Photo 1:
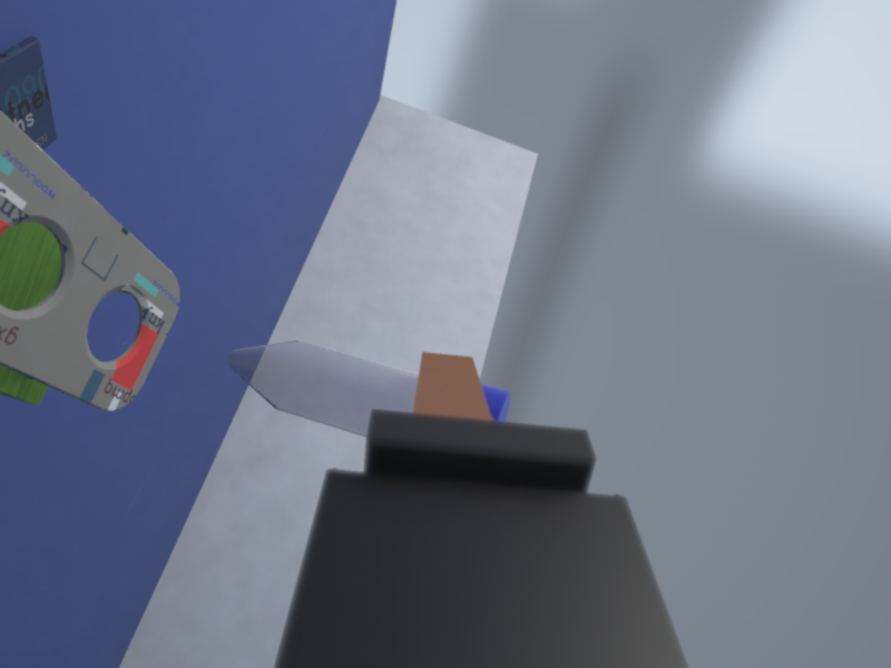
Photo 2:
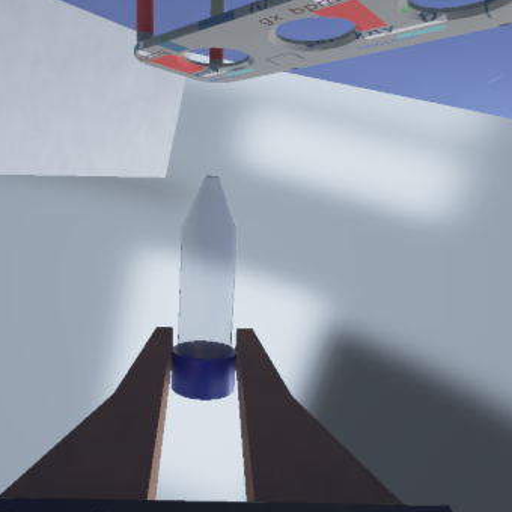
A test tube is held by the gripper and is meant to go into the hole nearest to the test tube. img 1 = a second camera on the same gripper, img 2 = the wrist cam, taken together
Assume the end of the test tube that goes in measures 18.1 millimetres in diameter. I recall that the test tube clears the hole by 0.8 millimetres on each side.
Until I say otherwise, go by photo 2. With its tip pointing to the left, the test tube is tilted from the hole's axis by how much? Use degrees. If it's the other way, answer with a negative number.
-1.3

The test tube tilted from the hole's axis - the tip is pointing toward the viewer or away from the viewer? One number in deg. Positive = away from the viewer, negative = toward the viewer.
+0.9
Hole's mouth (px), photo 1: x=119, y=327
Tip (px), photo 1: x=232, y=358
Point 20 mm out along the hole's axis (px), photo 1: x=185, y=344
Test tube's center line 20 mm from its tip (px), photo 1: x=302, y=379
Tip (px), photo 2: x=212, y=176
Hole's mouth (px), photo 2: x=215, y=60
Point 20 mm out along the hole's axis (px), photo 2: x=214, y=130
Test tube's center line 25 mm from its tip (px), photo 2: x=208, y=255
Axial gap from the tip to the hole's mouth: 3.39 cm
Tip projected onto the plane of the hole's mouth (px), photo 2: x=214, y=60
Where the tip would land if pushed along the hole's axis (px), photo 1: x=119, y=328
